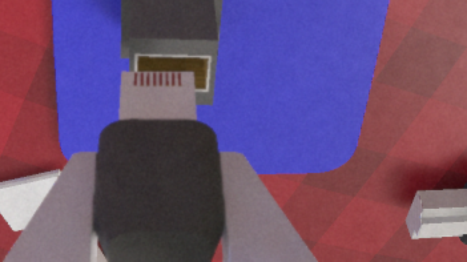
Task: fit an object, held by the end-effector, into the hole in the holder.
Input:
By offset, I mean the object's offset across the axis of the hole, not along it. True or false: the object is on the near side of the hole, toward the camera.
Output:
True
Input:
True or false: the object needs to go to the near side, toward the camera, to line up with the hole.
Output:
False
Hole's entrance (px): (172, 73)
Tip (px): (157, 86)
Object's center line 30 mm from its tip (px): (159, 224)
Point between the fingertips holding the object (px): (158, 163)
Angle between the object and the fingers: 9.4°
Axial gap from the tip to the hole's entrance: 7 mm
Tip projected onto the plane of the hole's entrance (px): (157, 62)
